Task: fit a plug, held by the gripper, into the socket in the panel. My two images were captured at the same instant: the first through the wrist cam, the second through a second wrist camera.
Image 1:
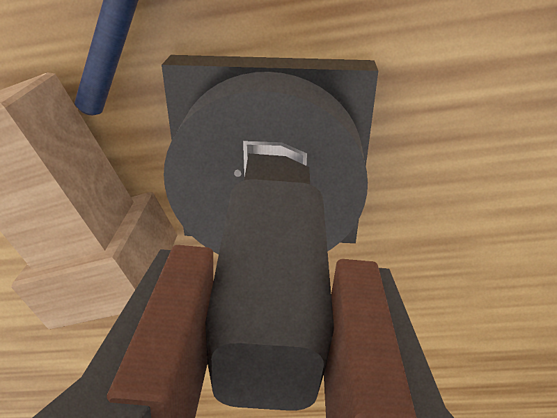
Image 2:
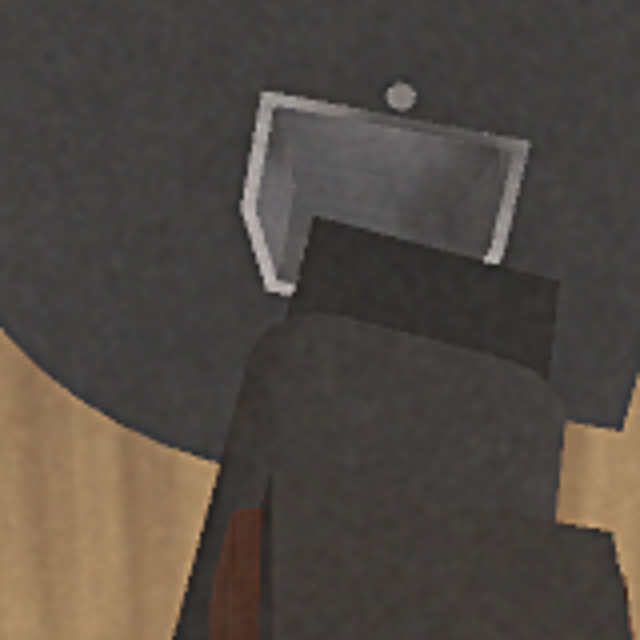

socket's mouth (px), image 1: (275, 174)
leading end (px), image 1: (277, 185)
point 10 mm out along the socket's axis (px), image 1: (272, 193)
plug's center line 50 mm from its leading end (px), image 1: (267, 356)
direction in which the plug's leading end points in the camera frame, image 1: [0.03, -0.60, 0.80]
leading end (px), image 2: (411, 329)
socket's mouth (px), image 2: (376, 213)
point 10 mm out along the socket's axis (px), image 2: (365, 290)
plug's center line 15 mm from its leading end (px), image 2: (385, 466)
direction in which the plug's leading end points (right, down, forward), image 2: [0.13, -0.53, 0.84]
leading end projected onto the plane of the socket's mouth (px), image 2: (421, 237)
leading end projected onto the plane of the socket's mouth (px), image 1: (279, 162)
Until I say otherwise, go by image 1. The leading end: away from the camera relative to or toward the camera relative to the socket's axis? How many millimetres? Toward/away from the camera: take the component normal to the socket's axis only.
toward, 4 mm
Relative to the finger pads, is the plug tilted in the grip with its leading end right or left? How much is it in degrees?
left, 1°
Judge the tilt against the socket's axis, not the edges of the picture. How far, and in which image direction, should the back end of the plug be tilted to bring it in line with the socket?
2° to the left
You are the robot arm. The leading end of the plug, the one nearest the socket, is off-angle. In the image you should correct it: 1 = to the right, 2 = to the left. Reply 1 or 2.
1
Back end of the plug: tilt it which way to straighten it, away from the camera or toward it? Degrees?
Toward the camera, 2°
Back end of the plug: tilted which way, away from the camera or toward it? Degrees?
Away from the camera, 2°
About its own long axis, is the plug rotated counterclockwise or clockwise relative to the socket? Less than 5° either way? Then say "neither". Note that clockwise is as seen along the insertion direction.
neither
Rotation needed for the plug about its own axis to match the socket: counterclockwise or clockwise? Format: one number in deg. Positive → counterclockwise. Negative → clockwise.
+3
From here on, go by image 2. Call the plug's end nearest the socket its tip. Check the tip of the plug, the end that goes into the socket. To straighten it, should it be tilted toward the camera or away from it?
Away from it
